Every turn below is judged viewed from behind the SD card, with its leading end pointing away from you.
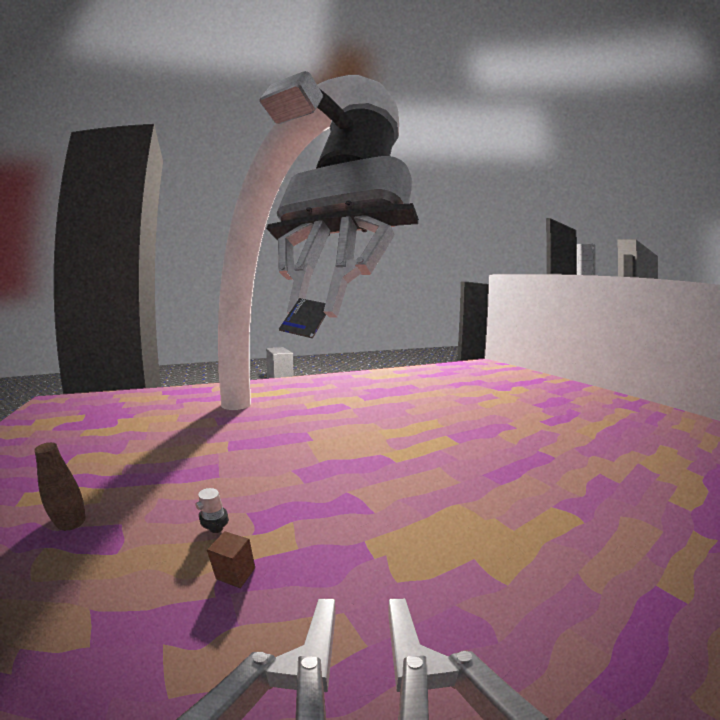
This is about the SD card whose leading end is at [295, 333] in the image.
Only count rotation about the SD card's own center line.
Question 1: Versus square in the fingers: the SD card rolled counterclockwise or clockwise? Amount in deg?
15 degrees counterclockwise
